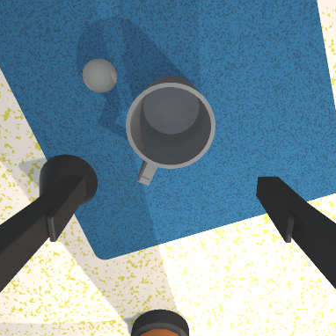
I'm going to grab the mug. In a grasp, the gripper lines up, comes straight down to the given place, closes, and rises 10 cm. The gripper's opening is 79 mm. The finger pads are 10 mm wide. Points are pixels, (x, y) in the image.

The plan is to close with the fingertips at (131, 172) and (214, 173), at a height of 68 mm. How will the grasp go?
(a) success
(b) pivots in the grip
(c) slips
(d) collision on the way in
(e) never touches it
a
